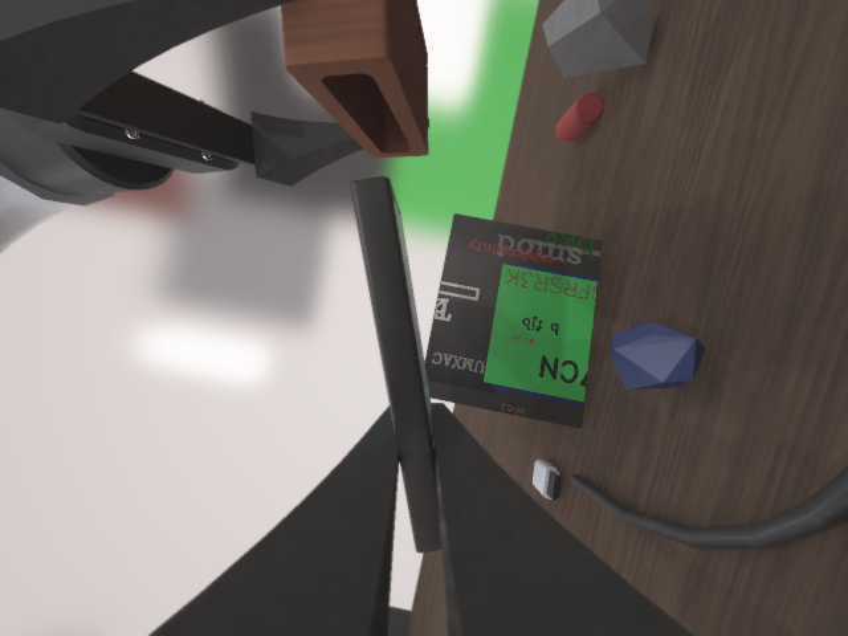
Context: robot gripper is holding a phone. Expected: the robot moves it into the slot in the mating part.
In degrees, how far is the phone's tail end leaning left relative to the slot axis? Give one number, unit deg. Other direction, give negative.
-8.1
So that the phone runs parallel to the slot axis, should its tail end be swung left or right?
left
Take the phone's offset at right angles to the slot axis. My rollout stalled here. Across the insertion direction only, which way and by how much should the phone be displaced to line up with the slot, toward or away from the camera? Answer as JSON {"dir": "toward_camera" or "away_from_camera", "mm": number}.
{"dir": "away_from_camera", "mm": 5.9}
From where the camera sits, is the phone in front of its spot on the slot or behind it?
in front
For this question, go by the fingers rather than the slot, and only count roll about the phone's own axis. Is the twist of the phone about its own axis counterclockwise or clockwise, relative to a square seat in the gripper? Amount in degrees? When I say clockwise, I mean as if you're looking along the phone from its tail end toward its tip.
counterclockwise, 0.1°
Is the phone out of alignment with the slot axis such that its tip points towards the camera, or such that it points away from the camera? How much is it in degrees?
away, 2.2°
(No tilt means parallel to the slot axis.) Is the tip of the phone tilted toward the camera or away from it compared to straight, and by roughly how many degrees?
Away from the camera, 2.2°
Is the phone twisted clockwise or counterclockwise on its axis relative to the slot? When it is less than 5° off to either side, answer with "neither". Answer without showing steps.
clockwise
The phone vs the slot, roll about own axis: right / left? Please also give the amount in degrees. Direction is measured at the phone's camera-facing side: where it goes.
right, 8.6°
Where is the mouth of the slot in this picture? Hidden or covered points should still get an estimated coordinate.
(378, 124)
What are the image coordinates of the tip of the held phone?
(381, 200)
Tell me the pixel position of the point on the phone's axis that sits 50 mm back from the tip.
(403, 333)
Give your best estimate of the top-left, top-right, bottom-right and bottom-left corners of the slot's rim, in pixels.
(316, 76), (370, 72), (413, 152), (382, 153)
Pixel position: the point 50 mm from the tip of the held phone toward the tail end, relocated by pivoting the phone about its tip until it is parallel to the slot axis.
(385, 334)
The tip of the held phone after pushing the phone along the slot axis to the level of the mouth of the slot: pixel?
(379, 118)
